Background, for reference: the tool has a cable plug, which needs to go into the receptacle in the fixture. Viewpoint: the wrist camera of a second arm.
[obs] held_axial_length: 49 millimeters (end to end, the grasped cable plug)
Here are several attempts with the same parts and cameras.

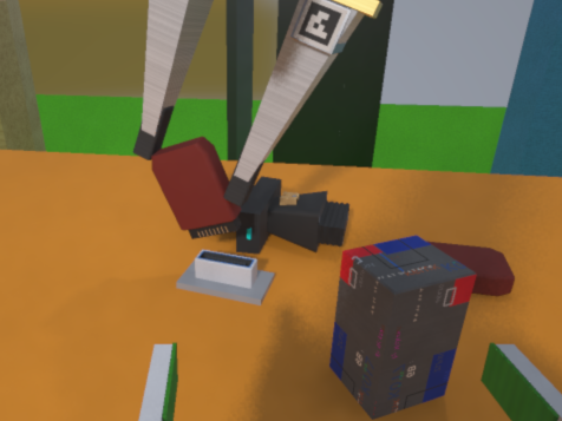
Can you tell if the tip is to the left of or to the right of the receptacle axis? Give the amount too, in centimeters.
0.5 cm left
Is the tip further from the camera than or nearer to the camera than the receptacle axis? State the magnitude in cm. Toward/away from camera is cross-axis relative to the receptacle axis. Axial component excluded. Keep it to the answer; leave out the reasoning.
0.4 cm further
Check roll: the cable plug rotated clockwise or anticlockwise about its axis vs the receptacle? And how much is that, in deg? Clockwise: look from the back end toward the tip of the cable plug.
0°
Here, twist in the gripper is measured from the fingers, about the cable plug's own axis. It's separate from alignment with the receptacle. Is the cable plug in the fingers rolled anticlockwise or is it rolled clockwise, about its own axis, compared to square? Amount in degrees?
5° anticlockwise
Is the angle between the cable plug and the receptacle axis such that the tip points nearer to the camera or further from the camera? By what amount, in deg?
2° nearer
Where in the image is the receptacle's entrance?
(225, 258)
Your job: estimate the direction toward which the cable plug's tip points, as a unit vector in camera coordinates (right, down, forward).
[0.38, 0.84, 0.39]

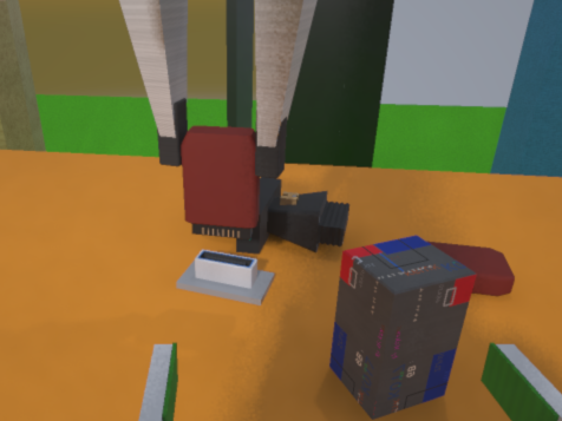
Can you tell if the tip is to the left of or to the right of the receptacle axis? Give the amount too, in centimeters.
0.2 cm left
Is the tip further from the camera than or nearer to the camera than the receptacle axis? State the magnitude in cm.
2.0 cm nearer
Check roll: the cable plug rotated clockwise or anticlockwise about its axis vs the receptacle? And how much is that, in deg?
9° anticlockwise
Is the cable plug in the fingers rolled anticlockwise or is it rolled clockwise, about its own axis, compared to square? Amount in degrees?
9° anticlockwise
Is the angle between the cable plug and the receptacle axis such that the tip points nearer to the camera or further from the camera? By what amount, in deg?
2° further
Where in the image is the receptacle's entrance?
(225, 258)
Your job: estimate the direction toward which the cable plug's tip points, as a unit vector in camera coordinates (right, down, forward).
[0.02, 0.88, 0.48]

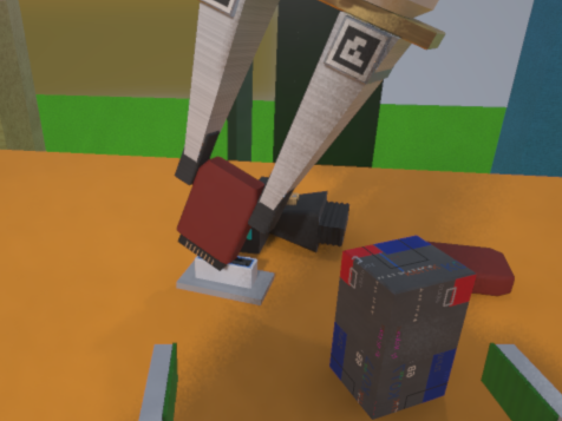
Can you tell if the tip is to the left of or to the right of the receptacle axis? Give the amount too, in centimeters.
1.2 cm left
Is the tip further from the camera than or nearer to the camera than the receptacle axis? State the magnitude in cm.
0.6 cm nearer
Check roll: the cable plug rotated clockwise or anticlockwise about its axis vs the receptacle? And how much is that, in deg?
10° clockwise
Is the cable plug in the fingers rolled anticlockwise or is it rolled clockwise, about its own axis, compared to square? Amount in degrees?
0°
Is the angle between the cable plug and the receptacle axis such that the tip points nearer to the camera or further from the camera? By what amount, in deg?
7° further
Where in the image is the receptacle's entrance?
(225, 258)
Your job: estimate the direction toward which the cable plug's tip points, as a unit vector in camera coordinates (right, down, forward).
[-0.34, 0.79, 0.51]

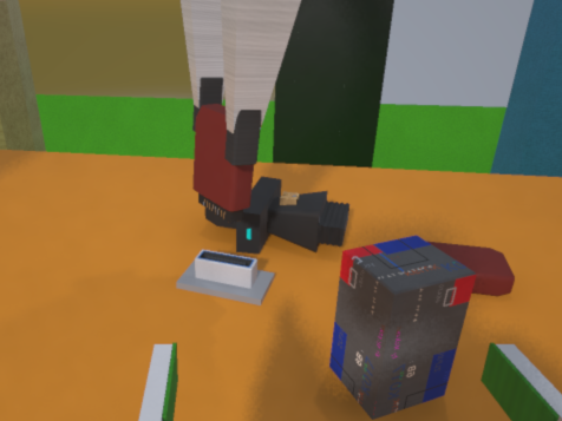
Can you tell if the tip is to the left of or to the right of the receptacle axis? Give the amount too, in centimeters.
0.3 cm left
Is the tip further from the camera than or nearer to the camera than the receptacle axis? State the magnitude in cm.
0.4 cm nearer
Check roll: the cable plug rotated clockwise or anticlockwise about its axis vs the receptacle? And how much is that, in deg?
32° clockwise
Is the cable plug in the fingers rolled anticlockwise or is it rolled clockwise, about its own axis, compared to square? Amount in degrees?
16° anticlockwise
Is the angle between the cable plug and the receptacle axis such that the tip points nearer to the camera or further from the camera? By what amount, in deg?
0°
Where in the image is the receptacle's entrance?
(225, 258)
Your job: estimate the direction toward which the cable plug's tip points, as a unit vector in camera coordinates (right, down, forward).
[-0.07, 0.89, 0.44]

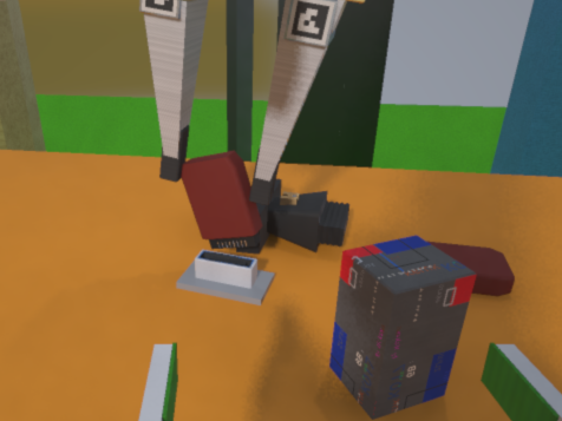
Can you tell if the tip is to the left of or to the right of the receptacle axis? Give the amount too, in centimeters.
0.5 cm right
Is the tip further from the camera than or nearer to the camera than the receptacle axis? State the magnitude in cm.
0.6 cm further
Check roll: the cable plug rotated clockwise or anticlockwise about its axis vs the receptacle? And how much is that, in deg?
6° clockwise
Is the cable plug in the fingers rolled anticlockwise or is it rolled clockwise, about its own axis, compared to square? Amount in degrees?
11° clockwise
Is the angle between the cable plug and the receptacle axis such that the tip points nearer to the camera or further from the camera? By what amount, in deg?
6° nearer
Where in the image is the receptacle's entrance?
(225, 258)
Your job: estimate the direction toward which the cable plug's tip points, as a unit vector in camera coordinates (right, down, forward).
[0.29, 0.90, 0.34]
